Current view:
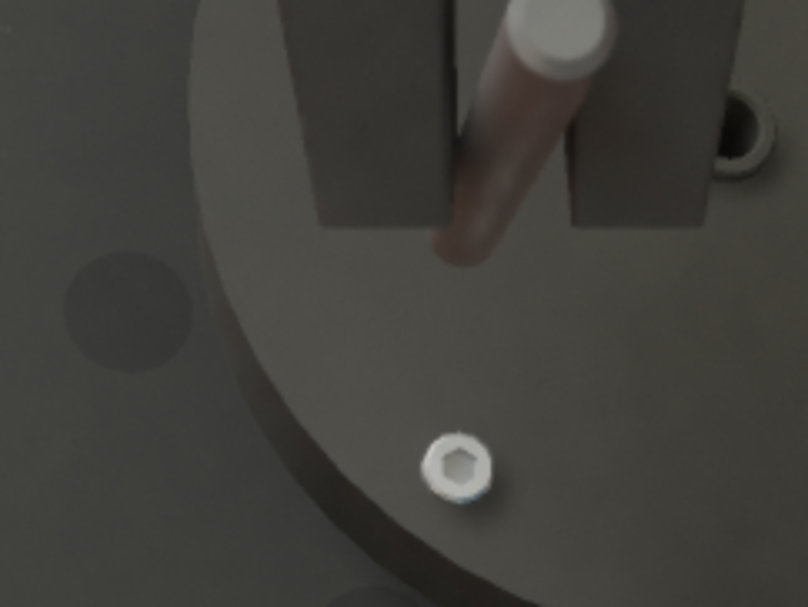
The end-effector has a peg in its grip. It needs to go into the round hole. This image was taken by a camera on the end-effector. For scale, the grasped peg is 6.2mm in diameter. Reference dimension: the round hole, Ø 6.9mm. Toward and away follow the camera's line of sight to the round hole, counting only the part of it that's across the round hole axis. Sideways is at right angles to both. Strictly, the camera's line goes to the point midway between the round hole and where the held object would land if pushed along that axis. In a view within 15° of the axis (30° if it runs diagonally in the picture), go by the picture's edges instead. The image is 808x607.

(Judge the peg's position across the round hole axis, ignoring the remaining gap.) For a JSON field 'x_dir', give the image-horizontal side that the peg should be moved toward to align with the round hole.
right

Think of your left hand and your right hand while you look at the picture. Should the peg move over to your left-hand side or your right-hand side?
It should move over to the right-hand side.

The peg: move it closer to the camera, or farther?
Farther

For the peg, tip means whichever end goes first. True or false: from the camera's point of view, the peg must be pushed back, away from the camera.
True

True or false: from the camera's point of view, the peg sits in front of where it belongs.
True

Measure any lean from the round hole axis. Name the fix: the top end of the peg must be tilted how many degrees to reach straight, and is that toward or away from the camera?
7 degrees away from the camera

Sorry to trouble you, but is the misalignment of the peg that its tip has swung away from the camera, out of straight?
Yes
